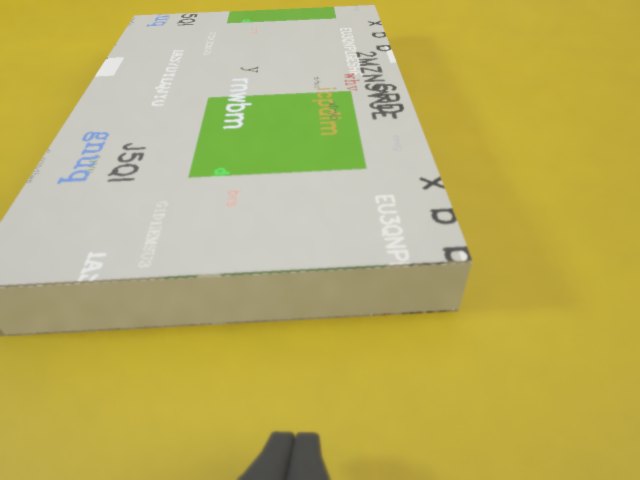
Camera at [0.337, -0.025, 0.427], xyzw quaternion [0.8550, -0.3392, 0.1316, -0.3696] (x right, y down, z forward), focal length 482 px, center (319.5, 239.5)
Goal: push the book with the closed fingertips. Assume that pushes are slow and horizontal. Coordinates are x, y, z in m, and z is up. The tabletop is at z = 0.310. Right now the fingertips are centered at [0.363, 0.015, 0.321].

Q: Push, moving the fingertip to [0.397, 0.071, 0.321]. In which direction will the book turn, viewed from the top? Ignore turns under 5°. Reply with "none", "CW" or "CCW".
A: none

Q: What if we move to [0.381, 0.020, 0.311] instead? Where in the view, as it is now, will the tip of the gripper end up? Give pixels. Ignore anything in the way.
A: [337, 394]

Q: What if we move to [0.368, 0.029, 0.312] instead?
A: [277, 401]

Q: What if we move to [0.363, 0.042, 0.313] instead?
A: [231, 377]

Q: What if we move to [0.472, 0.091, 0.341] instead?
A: [379, 82]
